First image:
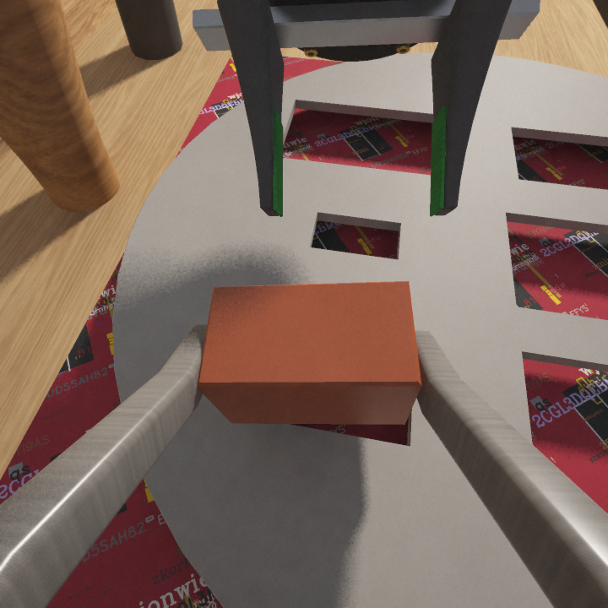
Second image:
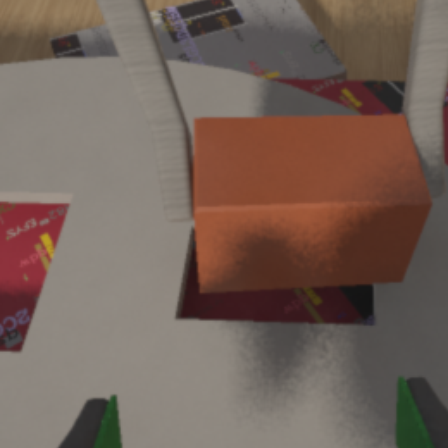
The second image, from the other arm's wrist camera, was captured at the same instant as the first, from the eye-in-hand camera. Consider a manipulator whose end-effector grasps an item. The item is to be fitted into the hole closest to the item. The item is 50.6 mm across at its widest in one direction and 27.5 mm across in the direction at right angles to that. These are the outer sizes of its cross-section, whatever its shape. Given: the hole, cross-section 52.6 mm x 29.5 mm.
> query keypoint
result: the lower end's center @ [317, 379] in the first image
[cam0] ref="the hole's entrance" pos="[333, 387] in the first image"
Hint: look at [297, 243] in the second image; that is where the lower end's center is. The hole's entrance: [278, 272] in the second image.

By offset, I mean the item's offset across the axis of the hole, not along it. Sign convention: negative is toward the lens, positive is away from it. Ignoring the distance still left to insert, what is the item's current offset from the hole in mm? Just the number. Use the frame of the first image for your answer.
-2.5

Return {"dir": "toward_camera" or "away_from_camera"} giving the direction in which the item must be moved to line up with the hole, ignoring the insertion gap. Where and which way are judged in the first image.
{"dir": "away_from_camera"}

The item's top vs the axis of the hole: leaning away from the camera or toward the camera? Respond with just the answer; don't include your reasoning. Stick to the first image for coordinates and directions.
toward

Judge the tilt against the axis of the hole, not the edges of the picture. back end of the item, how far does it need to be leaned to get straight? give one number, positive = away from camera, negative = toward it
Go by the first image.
+2°

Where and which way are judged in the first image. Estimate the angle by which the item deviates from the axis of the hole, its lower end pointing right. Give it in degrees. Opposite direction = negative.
+5

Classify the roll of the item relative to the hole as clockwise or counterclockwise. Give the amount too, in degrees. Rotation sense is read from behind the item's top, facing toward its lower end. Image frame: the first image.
counterclockwise, 8°

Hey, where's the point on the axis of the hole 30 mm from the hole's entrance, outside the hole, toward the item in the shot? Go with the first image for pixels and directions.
[339, 347]

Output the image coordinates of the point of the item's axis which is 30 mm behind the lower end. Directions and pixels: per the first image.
[308, 336]

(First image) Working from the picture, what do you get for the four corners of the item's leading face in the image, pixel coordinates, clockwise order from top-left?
[244, 342], [394, 340], [401, 422], [234, 421]

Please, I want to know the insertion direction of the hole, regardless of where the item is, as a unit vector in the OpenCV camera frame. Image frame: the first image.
[0.00, 0.54, 0.84]

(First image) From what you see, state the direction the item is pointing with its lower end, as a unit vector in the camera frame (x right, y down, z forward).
[0.10, 0.51, 0.85]

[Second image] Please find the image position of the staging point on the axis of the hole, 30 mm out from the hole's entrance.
[273, 209]

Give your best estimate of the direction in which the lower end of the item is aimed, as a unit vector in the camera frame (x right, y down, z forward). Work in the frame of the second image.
[-0.09, 0.64, 0.77]

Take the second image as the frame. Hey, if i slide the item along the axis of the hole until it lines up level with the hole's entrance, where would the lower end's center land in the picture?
[298, 264]

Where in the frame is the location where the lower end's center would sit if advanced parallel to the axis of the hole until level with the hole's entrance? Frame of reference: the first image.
[316, 392]

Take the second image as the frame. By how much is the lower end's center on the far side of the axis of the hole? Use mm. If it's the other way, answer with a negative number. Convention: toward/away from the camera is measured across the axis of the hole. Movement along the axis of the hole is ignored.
+2.2

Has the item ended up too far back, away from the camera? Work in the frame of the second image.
Yes
